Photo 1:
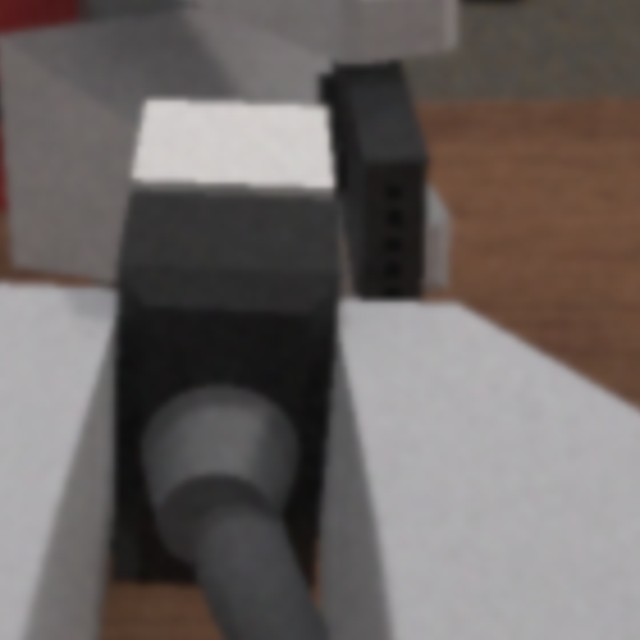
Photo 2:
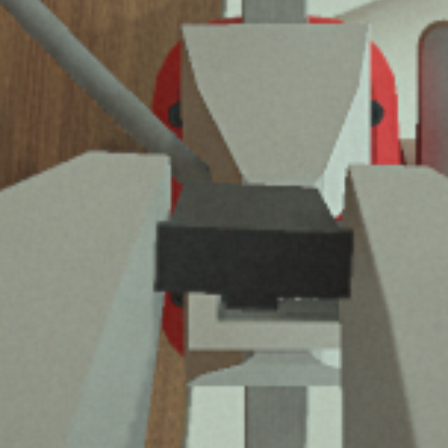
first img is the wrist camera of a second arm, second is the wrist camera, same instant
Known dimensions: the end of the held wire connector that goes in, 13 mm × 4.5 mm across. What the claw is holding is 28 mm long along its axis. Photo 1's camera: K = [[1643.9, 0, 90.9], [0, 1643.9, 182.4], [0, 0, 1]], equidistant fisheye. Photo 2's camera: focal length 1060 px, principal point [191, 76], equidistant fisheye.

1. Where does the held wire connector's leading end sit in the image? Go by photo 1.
[393, 244]
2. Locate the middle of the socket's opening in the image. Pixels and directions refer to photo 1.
[230, 247]
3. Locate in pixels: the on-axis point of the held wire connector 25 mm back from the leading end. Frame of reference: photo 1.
[363, 106]
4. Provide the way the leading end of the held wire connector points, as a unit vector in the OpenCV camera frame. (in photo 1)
[-0.07, 0.42, -0.91]
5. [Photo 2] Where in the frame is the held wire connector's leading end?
[250, 206]
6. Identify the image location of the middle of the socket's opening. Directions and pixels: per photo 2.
[279, 300]
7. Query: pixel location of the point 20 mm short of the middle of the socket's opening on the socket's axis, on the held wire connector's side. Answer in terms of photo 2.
[282, 347]
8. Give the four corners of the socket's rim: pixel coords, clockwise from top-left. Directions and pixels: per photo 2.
[215, 277], [342, 276], [341, 322], [216, 323]
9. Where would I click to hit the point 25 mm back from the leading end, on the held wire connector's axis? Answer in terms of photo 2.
[253, 255]
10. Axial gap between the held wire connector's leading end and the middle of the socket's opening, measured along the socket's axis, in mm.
7.7 mm
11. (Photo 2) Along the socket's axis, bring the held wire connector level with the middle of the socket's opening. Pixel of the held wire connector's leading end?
[250, 197]
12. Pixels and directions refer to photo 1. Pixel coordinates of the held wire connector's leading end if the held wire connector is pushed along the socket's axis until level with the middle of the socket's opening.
[401, 296]
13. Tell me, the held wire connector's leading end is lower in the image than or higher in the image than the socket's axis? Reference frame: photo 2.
higher
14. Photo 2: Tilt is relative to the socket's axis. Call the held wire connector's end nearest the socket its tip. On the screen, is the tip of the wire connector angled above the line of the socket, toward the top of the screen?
Yes
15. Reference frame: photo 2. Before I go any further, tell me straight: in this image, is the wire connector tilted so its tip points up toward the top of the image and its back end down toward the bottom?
Yes
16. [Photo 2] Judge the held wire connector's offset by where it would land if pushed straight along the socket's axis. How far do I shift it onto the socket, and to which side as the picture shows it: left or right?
3.1 mm to the right
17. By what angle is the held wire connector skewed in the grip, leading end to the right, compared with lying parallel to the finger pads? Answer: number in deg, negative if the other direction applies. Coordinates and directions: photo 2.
-1
